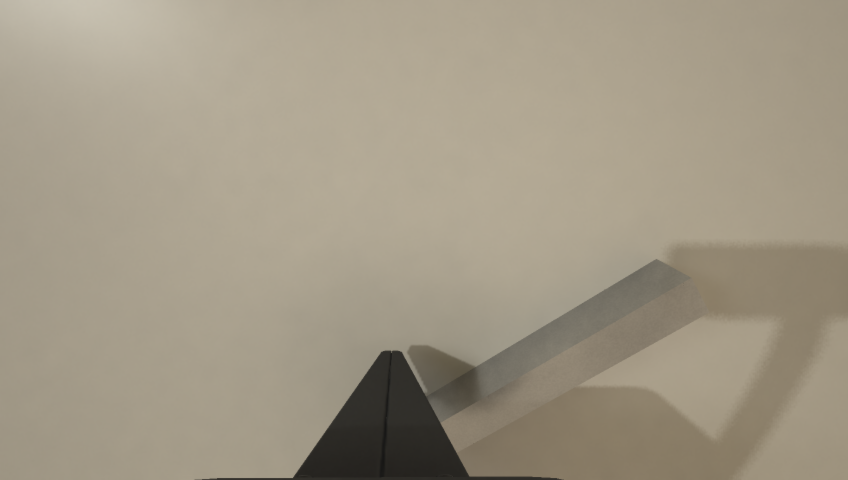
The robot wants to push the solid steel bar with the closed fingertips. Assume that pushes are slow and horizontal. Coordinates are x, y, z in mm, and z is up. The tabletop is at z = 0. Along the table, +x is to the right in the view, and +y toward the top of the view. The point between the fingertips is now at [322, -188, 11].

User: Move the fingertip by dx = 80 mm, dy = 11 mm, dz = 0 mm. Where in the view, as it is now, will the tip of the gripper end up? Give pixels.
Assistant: [594, 326]

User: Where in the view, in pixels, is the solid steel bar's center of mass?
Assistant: [533, 369]

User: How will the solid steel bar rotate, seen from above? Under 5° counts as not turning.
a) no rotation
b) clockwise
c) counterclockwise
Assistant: b

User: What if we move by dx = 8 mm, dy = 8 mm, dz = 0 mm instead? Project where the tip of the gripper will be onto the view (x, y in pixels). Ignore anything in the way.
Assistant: [411, 335]

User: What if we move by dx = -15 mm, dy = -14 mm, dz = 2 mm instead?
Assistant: [355, 386]

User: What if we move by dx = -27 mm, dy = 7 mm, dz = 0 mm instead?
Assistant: [321, 338]

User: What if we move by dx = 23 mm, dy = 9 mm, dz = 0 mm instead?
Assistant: [450, 332]
